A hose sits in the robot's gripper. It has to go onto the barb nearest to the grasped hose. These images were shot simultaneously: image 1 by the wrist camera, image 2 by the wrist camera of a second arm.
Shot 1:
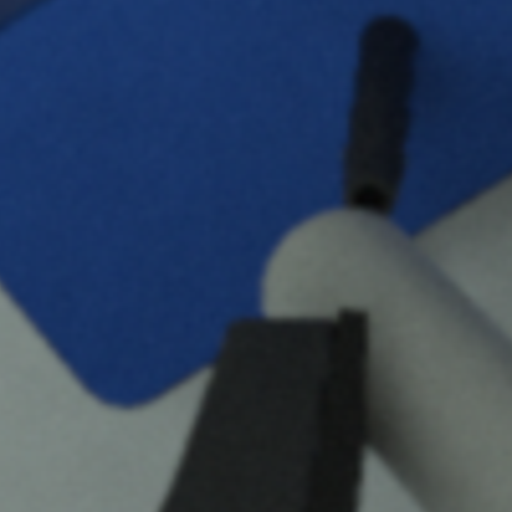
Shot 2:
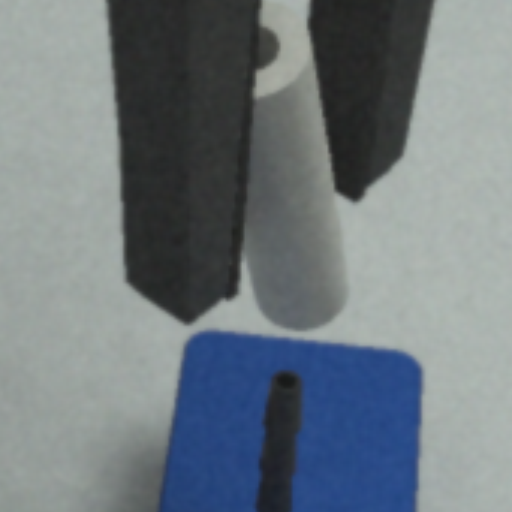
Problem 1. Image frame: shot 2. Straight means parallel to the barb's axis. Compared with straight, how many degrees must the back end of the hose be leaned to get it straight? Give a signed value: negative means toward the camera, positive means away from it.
+20°

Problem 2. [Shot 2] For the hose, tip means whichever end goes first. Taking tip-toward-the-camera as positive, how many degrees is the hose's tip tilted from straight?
-20 degrees

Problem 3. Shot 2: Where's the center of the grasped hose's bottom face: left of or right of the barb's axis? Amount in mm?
0.6 mm right

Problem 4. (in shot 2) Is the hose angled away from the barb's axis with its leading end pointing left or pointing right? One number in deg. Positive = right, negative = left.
8

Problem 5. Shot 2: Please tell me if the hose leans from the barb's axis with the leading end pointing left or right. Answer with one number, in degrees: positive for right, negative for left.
8

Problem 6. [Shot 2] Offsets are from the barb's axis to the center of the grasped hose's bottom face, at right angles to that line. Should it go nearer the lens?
Yes

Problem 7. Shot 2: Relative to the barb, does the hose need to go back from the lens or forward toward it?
Forward toward the lens, 0.9 mm.
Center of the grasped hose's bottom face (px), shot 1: (340, 285)
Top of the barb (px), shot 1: (369, 200)
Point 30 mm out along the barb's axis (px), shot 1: (340, 429)
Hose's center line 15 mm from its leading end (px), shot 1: (426, 378)
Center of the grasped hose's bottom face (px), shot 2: (302, 289)
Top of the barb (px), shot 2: (286, 381)
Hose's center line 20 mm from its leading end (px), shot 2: (281, 188)
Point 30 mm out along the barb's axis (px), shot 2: (310, 155)
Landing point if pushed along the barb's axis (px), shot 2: (293, 375)
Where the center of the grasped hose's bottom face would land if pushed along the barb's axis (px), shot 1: (352, 200)

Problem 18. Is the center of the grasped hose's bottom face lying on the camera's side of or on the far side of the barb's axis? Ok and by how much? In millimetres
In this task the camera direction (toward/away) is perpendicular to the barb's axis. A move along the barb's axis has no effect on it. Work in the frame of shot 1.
0.2 mm to the far side
